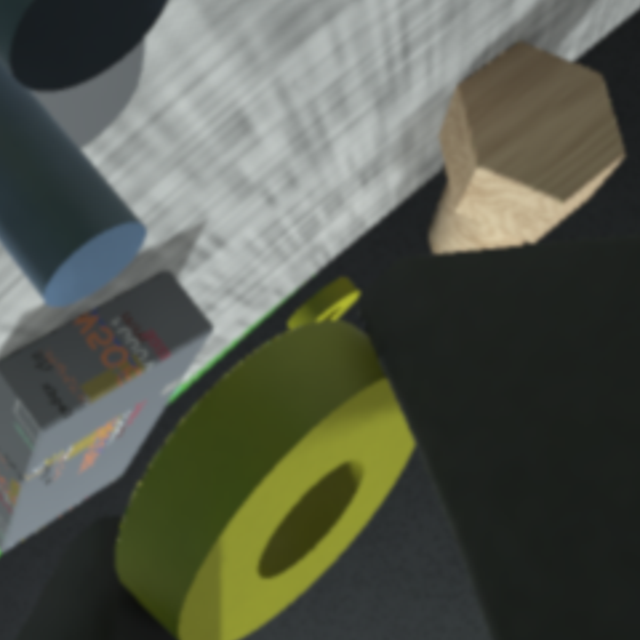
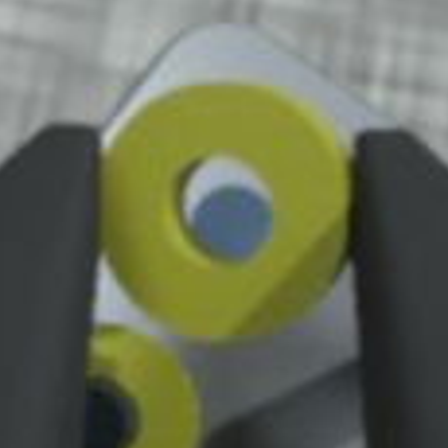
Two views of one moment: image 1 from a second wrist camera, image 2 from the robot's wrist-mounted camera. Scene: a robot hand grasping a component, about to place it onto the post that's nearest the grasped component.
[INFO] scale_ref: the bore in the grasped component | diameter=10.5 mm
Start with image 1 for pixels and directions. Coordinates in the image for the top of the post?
(96, 265)
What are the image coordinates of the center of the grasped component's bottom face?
(246, 462)
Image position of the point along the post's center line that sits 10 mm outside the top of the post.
(176, 367)
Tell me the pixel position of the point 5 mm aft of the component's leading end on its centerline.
(297, 506)
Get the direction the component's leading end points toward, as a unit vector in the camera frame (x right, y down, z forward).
[-0.66, -0.60, 0.46]
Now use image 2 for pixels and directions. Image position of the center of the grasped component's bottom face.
(236, 205)
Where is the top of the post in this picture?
(232, 226)
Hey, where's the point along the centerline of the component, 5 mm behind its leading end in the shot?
(221, 211)
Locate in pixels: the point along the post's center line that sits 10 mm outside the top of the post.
(233, 216)
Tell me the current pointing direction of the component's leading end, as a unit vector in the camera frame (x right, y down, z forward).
[0.26, 0.12, 0.96]
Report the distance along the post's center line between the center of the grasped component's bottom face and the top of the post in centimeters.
1.86 cm
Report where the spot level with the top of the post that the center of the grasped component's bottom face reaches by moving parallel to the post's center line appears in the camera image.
(234, 226)
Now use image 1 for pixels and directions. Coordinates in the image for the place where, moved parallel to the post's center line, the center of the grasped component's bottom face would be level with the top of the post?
(94, 267)
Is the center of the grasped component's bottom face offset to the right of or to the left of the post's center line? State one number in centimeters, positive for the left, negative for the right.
0.02
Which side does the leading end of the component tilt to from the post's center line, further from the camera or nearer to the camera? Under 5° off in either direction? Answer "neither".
Further
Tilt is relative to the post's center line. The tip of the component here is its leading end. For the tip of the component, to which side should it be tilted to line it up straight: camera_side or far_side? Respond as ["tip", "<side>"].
["tip", "camera_side"]
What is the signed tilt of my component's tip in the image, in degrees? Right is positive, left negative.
-10°
